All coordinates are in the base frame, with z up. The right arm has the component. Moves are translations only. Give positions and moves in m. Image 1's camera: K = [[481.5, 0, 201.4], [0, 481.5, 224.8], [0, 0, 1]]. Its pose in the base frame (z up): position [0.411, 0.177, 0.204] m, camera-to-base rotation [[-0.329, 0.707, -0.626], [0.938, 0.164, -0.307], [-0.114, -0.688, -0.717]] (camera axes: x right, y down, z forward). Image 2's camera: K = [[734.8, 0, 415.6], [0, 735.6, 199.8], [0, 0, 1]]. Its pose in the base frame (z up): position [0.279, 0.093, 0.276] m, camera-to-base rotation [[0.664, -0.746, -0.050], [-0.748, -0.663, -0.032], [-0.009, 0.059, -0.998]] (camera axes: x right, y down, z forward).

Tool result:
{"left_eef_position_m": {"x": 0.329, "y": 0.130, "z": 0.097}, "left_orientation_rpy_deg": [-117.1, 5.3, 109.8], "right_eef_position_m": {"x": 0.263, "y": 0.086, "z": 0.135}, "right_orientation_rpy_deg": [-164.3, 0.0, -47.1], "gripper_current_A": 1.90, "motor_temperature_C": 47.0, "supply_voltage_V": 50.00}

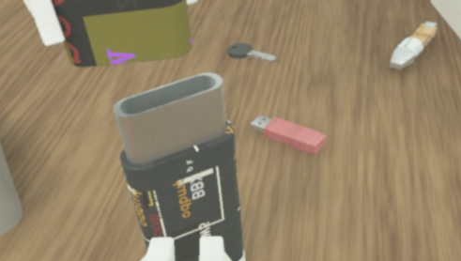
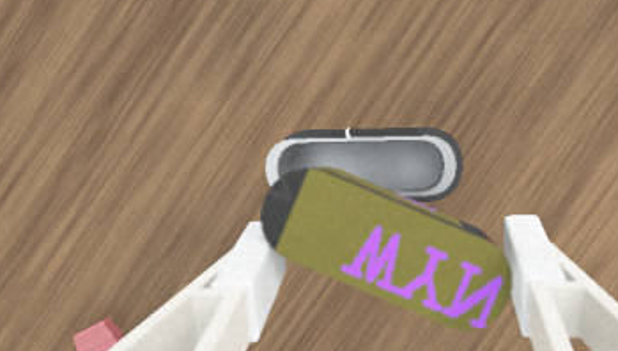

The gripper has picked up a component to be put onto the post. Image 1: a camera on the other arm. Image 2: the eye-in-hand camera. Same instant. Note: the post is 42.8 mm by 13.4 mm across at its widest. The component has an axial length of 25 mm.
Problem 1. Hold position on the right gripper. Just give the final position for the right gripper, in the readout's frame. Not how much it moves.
{"x": 0.263, "y": 0.086, "z": 0.135}
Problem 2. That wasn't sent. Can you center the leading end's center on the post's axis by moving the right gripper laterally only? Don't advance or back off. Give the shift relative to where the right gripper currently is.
{"x": 0.005, "y": 0.015, "z": 0.000}
